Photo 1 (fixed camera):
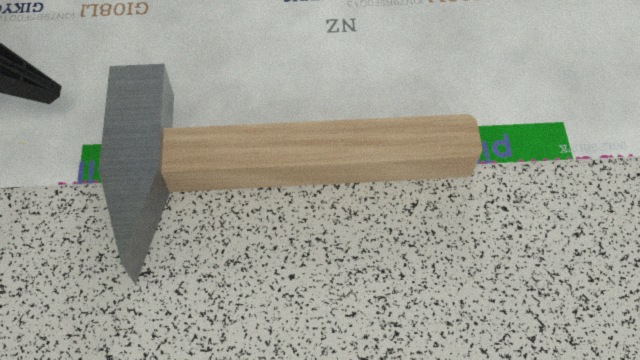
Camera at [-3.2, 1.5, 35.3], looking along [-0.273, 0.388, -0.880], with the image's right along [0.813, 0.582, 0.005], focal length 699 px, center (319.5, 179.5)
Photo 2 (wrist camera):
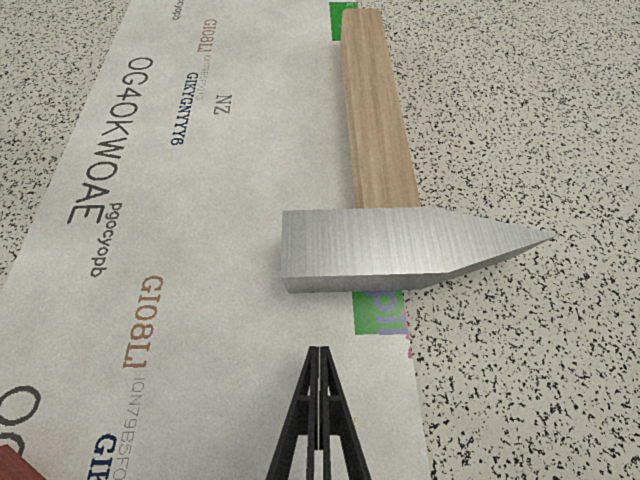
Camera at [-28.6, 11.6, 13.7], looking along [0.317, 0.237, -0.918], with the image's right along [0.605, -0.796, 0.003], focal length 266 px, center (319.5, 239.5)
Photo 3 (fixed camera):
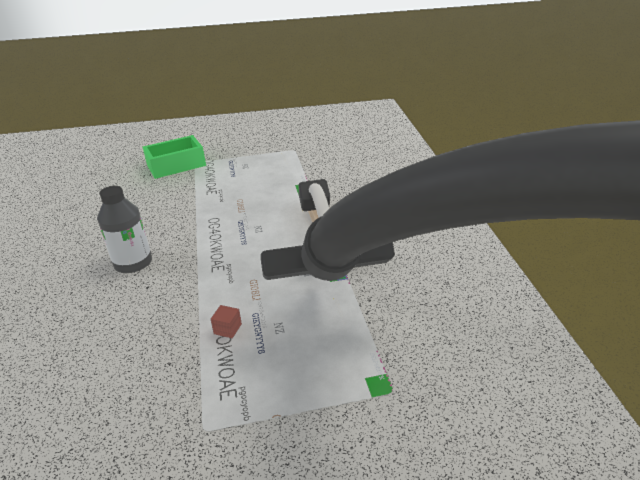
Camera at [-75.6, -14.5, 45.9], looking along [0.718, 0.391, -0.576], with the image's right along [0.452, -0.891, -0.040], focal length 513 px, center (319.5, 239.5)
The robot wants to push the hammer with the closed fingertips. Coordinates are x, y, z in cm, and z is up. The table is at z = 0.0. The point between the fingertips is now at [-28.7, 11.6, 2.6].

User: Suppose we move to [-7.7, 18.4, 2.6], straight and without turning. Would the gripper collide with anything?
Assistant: Yes

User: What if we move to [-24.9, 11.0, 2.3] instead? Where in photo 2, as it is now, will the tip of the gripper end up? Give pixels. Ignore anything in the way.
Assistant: [383, 291]
